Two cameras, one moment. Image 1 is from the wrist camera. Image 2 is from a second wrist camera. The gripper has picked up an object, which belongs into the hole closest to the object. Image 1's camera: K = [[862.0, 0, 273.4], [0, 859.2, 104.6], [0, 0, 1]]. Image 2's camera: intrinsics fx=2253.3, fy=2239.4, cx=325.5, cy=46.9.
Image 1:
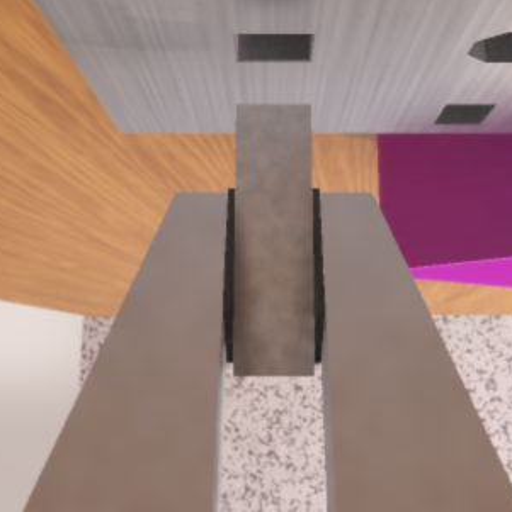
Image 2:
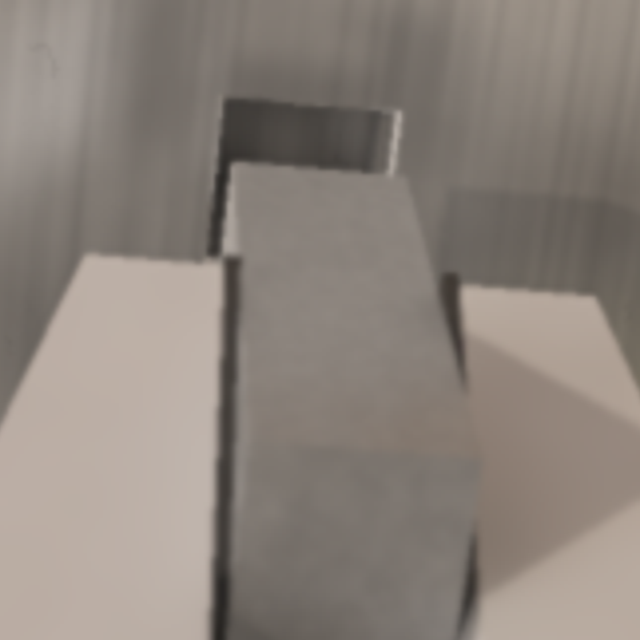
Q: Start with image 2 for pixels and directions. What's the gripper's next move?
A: It's lined up and straight, so slide it straight in.
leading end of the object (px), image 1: [273, 114]
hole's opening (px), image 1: [273, 48]
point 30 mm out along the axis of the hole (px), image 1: [273, 278]
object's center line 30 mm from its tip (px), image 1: [273, 357]
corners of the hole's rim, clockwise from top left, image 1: [234, 34], [312, 34], [309, 61], [237, 61]
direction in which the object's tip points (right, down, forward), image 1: [0.00, -0.96, 0.29]
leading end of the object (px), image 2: [309, 249]
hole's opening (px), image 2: [300, 187]
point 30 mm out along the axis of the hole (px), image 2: [335, 424]
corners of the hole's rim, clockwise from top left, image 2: [224, 99], [396, 114], [375, 273], [206, 259]
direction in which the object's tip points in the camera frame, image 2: [-0.06, -0.29, 0.95]
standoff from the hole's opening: 9 mm
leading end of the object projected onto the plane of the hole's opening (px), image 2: [300, 189]
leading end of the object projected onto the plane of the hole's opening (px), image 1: [273, 48]

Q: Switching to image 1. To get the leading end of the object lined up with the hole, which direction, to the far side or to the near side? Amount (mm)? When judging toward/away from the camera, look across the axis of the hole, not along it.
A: 0 mm

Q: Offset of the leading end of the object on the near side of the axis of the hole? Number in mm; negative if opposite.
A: 0
